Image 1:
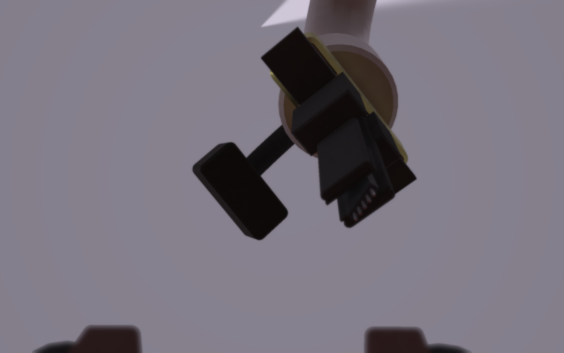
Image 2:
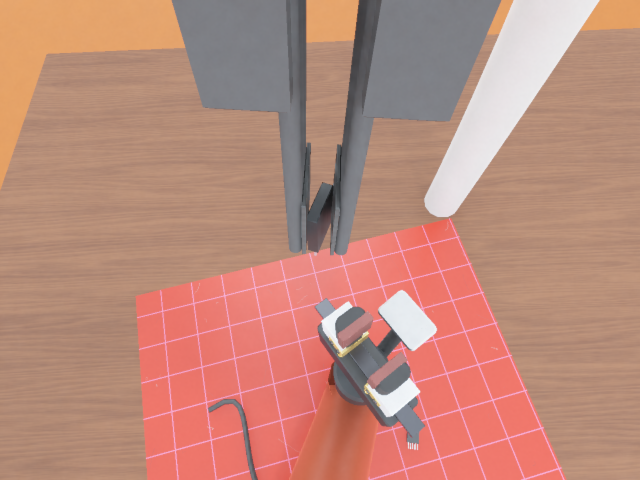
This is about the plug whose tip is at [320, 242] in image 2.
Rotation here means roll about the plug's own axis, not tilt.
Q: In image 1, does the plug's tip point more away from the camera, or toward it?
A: Toward
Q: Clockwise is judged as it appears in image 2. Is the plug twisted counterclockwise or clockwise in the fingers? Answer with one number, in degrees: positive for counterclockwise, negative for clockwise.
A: -18
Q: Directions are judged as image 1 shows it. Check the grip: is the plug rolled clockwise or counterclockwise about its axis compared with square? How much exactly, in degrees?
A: Counterclockwise, 18°
